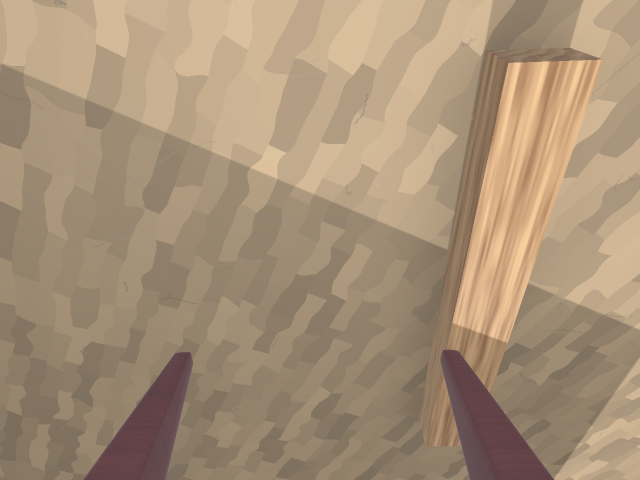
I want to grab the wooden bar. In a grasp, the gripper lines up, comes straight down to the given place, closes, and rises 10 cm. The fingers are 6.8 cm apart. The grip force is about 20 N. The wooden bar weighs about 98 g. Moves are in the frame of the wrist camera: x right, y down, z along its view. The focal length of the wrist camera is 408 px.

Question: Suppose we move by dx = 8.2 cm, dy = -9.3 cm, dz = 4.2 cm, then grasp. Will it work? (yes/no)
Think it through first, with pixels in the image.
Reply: Open fingertips: [444, 76] and [624, 76]
Their height above the table: 0.6 cm
Way in: clear.
The fingers overlap it by 1.6 cm from their tips.
Width at the pads: 3.0 cm
Once gripped, the pads press on it head-on.
Weight: about 98 g
Center of mass: [477, 302], 11.1 cm horizontally from the middle of where it's gripped
The pads can hold that.
Answer: yes

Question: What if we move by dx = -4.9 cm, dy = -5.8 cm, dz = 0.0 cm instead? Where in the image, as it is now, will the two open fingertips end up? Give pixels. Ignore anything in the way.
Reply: [10, 144] and [261, 143]

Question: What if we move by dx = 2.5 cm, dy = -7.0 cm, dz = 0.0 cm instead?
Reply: [283, 100] and [532, 100]

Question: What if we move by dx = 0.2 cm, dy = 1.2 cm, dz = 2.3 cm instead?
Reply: [219, 375] and [426, 373]

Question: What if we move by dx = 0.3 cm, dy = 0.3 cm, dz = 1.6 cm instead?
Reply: [219, 353] and [437, 351]
